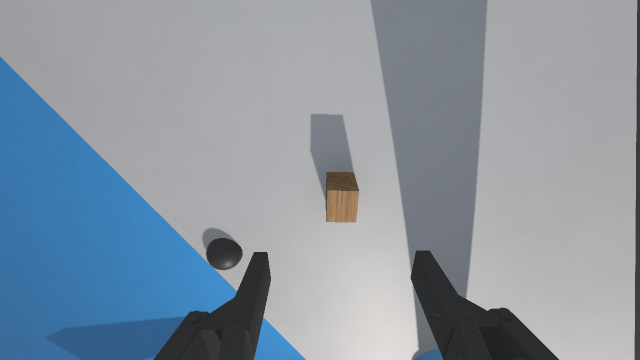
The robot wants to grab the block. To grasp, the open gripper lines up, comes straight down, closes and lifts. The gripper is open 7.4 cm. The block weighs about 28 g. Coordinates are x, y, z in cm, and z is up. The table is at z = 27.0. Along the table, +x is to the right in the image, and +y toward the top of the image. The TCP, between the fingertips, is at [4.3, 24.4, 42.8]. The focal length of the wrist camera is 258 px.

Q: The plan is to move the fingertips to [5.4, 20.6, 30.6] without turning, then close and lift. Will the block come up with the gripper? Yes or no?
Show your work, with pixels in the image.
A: Open fingertips: [305, 202] and [379, 202]
Their height above the table: 3.6 cm
Way in: clear.
The fingers overlap it by 0.5 cm from their tips.
Width at the pads: 3.0 cm
Once gripped, the pads press on it head-on.
Weight: about 28 g
Center of mass: [340, 196], 0.2 cm horizontally from the middle of where it's gripped
The pads can hold that.
Answer: Yes
